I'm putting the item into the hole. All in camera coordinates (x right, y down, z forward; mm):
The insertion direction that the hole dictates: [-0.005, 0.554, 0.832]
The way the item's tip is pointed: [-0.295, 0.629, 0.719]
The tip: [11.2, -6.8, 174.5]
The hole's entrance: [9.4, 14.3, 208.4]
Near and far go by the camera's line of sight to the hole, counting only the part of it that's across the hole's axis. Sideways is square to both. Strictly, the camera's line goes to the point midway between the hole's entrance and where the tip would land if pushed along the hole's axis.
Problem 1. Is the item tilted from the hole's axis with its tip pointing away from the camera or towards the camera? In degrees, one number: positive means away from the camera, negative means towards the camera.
-9.3
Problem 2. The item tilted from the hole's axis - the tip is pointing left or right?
Left
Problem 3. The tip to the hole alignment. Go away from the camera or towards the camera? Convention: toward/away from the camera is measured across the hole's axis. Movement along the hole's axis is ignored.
Away
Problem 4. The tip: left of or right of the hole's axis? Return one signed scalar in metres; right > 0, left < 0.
0.002
